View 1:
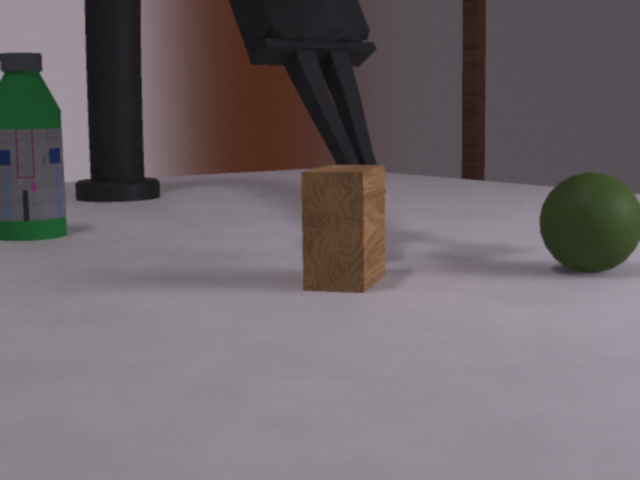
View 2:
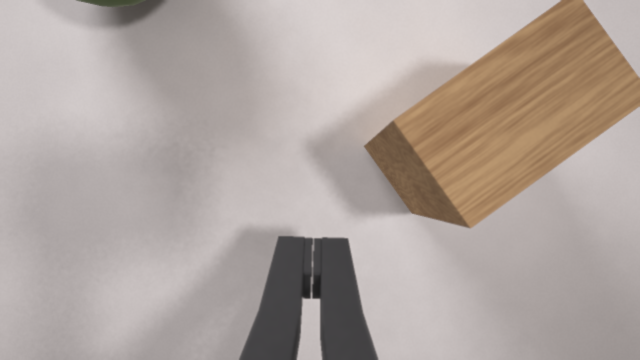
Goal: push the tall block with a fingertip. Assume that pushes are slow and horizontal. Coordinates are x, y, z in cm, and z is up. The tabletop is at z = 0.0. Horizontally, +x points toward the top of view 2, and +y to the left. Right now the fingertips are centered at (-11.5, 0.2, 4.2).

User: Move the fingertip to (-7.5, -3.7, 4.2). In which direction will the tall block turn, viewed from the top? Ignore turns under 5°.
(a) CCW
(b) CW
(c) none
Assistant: b

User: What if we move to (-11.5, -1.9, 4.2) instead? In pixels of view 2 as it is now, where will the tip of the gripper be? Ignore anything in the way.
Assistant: (384, 249)

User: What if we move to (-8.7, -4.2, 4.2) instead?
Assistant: (462, 155)

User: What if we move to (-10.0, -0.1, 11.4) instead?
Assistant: (338, 210)

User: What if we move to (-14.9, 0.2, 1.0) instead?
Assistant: (313, 328)

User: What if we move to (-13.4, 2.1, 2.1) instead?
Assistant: (257, 296)

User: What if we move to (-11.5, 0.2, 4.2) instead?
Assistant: (312, 249)
